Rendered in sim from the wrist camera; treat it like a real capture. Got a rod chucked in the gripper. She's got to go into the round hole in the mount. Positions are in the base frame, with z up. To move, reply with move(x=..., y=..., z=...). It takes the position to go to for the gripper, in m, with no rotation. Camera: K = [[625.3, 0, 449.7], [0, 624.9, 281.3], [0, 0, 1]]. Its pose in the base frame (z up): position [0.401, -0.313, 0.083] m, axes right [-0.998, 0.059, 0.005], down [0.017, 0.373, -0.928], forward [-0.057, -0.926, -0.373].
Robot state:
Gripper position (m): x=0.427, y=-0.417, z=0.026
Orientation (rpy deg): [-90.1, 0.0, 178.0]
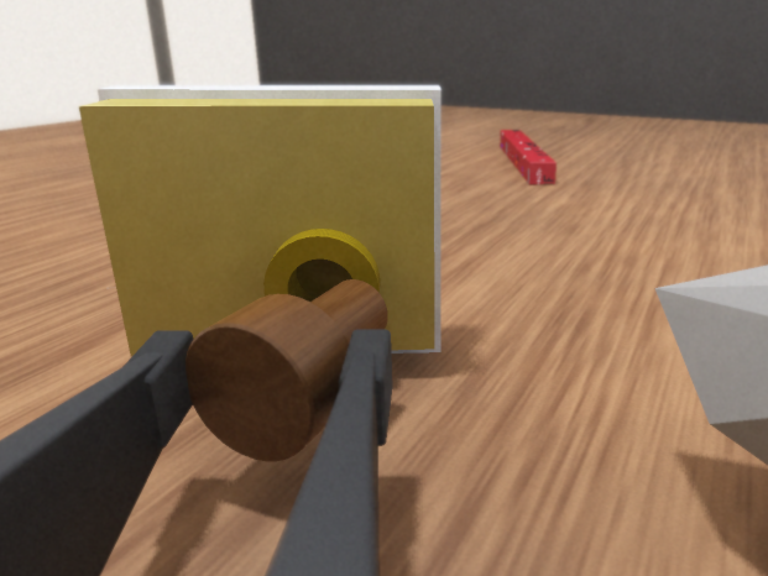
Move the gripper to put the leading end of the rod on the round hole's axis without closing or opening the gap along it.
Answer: move(x=0.436, y=-0.417, z=0.029)
